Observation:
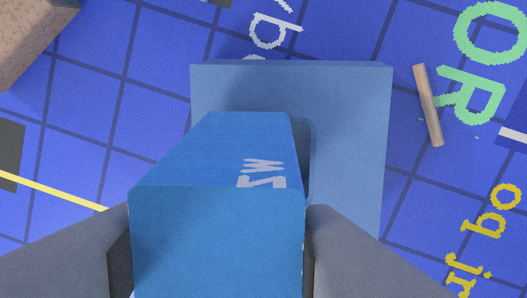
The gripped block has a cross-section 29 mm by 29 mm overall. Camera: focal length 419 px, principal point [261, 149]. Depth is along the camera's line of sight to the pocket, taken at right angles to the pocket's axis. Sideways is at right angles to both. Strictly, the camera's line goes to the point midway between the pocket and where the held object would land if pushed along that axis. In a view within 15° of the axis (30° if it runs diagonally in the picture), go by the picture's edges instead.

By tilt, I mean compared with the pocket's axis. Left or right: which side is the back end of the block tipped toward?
Right
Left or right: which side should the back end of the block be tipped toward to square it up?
Left
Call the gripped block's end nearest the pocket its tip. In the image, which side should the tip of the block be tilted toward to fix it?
Right
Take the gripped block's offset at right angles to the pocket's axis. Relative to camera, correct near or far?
Far
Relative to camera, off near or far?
Near
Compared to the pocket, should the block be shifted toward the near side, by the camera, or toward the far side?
Toward the far side, 1.9 mm.
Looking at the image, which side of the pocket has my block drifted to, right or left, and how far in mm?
Left, 8.2 mm
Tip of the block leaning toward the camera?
No
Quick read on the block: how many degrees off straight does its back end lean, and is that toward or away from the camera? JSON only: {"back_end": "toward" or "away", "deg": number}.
{"back_end": "toward", "deg": 4.0}
